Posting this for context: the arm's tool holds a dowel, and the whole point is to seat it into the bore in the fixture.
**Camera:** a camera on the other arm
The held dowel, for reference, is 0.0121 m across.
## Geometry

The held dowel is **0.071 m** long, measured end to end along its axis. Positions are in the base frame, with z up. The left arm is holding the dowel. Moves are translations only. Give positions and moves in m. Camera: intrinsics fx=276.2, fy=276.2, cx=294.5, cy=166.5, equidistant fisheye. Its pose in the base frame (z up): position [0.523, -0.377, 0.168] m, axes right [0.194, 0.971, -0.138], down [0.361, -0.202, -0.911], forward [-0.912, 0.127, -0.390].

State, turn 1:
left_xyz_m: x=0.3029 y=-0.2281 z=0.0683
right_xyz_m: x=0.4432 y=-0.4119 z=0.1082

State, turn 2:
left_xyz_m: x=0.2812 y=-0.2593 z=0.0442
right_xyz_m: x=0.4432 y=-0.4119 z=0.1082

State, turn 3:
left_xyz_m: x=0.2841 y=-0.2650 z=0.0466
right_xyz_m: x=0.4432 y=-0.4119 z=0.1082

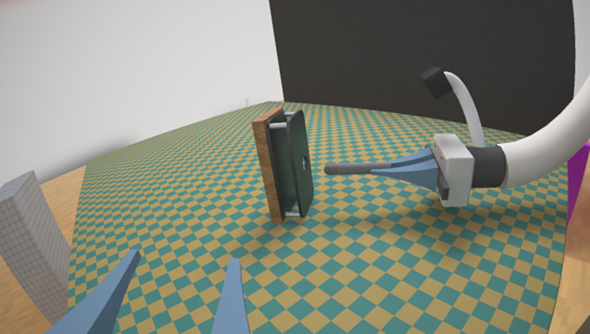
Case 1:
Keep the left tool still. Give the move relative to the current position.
x=0.0000 y=0.0000 z=0.0000
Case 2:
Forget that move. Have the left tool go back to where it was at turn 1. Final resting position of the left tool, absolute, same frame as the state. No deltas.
x=0.3029 y=-0.2281 z=0.0683
